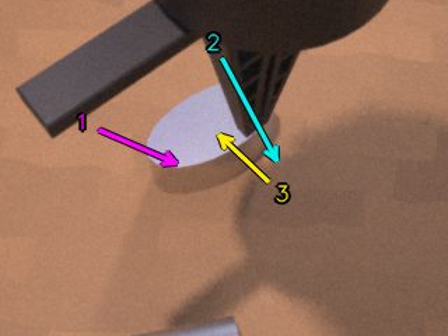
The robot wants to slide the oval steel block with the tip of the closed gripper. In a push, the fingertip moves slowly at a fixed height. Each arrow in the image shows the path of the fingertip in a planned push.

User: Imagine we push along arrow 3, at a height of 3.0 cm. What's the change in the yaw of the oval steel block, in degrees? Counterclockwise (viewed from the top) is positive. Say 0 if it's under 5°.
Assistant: 0
